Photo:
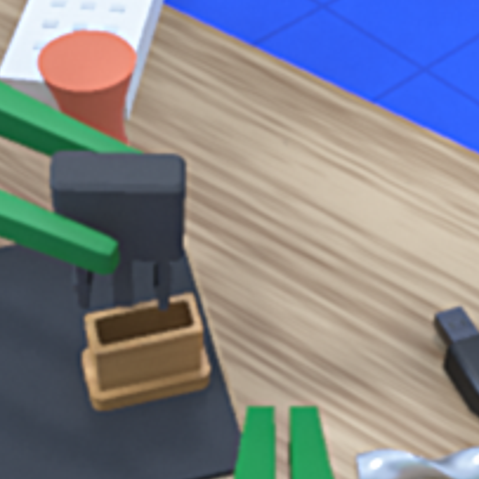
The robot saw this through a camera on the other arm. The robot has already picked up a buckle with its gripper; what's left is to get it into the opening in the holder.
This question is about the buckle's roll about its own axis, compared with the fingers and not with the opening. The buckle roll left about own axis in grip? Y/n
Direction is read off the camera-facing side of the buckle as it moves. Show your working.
Across its tip, its midline runs from (80, 296) to (168, 297)
Square in the fingers, that would run from (85, 280) to (163, 313)
So it's rolled about 26° right
So: no

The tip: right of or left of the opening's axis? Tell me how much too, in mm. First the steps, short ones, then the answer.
Tip at (124, 296), opening at (144, 322)
Gap along the axis ≈ 9.3 mm
Pushed straight in, it lands at (125, 318)
Its miss has a component of 18.1 px left
Scale that way ≈ 4.48 px/mm
Offset = 18.1 / 4.48 = 4.0 mm
So: left, 4.0 mm

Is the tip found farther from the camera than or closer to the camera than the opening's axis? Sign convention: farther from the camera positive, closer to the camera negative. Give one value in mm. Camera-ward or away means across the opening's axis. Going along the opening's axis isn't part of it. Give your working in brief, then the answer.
Tip at (124, 296), opening at (144, 322)
Gap along the axis ≈ 9.3 mm
Pushed straight in, it lands at (125, 318)
Its miss has a component of 5.0 px farther from the camera
Scale that way ≈ 3.88 px/mm
Offset = 5.0 / 3.88 = 1.3 mm
So: 1.3

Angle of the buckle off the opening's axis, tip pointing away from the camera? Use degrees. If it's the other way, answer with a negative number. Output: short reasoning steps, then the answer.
If it were straight, the buckle would be seen about 31° from end-on
It's seen about 35° from end-on
Its back end leans 35 - 31 = 4° farther from the camera, so its tip points closer to the camera
So: -4

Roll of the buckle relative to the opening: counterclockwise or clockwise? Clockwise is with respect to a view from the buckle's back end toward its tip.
clockwise
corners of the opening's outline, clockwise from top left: (92, 318), (187, 299), (195, 326), (99, 346)
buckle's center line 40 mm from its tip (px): (118, 171)
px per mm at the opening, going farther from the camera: 3.9
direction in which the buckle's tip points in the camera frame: [-0.07, 0.48, 0.87]
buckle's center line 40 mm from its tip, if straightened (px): (115, 183)
